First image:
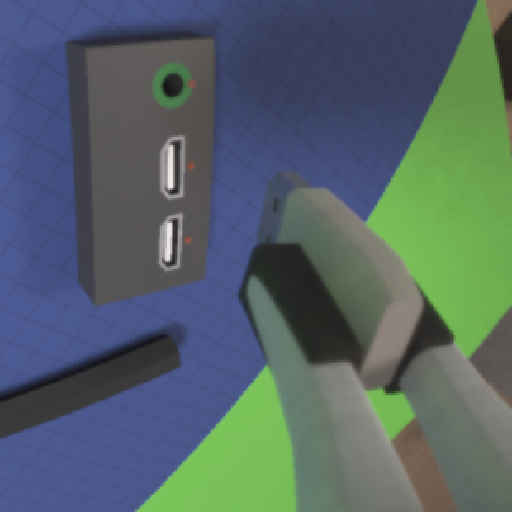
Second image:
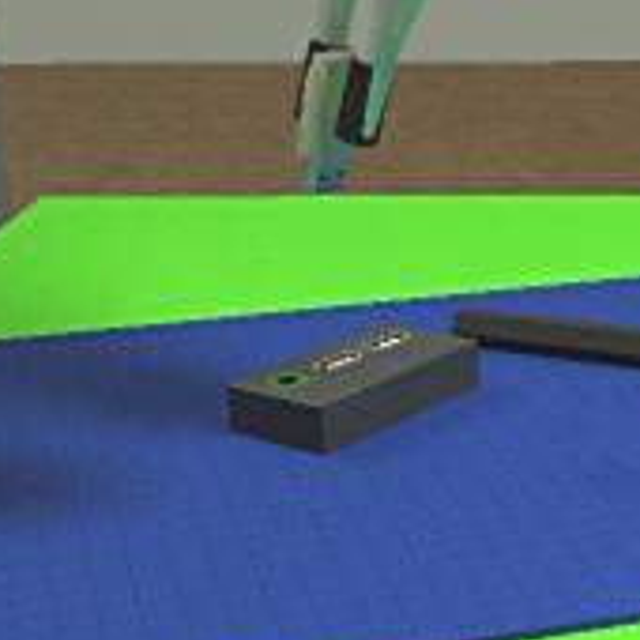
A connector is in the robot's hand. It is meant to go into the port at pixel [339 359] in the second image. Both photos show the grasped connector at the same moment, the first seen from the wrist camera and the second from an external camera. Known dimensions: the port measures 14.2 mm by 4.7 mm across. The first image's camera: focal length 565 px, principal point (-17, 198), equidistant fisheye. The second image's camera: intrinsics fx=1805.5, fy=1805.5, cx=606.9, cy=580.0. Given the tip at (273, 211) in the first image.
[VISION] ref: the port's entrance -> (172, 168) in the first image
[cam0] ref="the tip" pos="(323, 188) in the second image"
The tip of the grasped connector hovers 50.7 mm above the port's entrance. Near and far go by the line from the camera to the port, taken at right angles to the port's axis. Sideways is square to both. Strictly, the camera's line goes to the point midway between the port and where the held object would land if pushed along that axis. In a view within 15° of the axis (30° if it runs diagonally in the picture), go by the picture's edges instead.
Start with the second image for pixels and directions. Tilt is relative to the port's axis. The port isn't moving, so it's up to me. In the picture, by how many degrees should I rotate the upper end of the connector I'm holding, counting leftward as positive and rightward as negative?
11°
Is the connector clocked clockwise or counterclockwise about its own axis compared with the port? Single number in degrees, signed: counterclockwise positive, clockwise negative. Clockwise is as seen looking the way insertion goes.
-5
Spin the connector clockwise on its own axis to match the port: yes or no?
no
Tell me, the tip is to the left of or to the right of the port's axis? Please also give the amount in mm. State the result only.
left, 0.9 mm
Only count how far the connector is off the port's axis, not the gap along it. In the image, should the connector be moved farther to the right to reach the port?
Yes
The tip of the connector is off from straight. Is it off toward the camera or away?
away
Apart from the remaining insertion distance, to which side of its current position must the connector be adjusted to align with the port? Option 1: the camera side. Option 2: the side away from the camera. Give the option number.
2
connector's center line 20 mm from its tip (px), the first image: (332, 278)
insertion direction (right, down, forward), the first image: [-0.19, -0.36, 0.91]
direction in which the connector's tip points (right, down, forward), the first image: [0.03, -0.41, 0.91]
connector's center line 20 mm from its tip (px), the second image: (333, 112)
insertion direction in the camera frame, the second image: [0.01, 0.91, 0.42]
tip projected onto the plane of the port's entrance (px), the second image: (337, 376)
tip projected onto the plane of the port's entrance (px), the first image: (138, 128)
